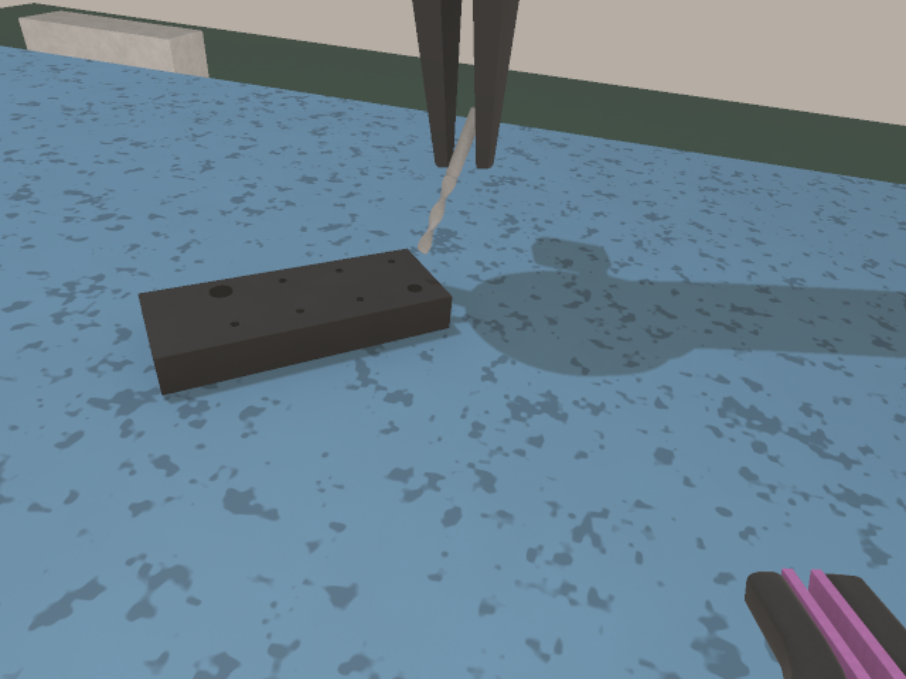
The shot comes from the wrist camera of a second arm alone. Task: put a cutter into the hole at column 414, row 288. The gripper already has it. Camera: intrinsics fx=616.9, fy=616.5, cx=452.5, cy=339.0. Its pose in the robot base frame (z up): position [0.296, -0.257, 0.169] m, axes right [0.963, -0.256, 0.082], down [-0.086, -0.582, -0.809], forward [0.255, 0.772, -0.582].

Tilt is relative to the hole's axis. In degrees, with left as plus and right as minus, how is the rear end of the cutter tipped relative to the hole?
-18°
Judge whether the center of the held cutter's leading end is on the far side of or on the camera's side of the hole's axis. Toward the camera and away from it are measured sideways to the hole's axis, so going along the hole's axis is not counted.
far side
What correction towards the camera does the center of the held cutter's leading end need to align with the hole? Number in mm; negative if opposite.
9.9
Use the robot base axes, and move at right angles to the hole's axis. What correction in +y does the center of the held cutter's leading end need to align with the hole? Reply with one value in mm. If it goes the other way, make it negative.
-9.1
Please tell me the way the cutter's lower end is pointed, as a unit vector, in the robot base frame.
[-0.35, -0.15, -0.93]
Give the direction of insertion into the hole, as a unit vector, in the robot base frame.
[0.00, 0.00, -1.00]
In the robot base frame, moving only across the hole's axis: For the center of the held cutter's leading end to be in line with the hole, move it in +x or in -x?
-x
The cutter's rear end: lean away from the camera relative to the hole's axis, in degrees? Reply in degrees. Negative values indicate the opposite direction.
14
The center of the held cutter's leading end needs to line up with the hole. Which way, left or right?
left
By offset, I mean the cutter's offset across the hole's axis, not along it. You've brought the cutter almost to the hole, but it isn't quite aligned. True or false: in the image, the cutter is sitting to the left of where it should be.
False
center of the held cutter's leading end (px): (422, 251)
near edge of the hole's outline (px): (414, 292)
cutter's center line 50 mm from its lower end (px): (462, 148)
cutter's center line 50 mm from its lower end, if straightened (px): (428, 146)
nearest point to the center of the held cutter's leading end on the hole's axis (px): (416, 261)
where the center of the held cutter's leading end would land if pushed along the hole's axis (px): (420, 277)
